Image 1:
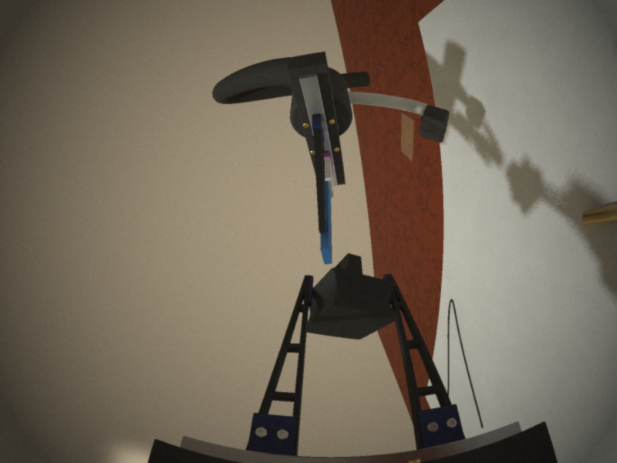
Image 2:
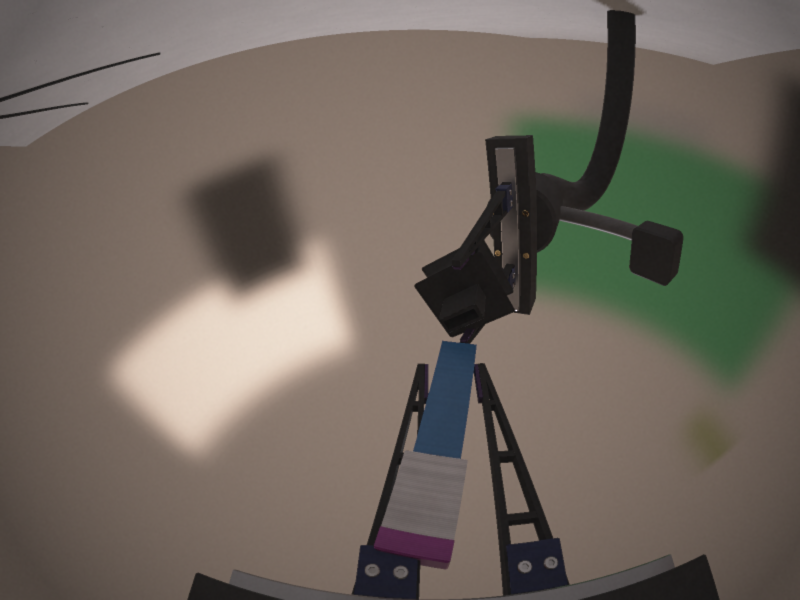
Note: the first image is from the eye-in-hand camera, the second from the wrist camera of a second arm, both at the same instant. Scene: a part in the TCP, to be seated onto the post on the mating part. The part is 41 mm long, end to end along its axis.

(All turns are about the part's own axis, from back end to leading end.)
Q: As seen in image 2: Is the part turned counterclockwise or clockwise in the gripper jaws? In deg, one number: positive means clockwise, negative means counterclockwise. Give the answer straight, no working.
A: -26

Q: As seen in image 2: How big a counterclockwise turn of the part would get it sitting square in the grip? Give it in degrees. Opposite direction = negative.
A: -26
